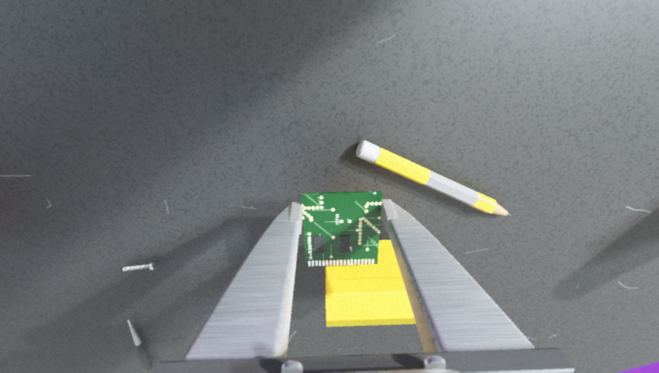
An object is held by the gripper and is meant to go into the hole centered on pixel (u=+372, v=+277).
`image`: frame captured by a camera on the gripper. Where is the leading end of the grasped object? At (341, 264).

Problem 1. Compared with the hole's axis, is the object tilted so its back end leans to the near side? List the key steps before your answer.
Leading end at (341, 264)
30 mm back along its center line: (341, 219)
If it were straight, that would be at (341, 221)
The difference has a component of 2.3 px to the far side
At about 1.13 px/mm, that's 2.3 / 1.13 = 2.0 mm
Its back end leans asin(2.0 / 30) = 4° that way, so its leading end points to the near side
Answer: no
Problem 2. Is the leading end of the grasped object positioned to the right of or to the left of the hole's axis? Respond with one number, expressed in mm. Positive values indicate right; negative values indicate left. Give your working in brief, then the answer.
Leading end at (341, 264), hole at (372, 277)
Gap along the axis ≈ 7.7 mm
Pushed straight in, it lands at (341, 274)
Its miss has a component of 30.9 px left
Scale that way ≈ 1.74 px/mm
Offset = 30.9 / 1.74 = 17.8 mm
Answer: -17.8
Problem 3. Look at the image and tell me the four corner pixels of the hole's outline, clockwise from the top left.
(336, 277), (408, 274), (409, 278), (336, 280)
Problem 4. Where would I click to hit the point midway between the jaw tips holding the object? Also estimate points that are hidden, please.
(341, 206)
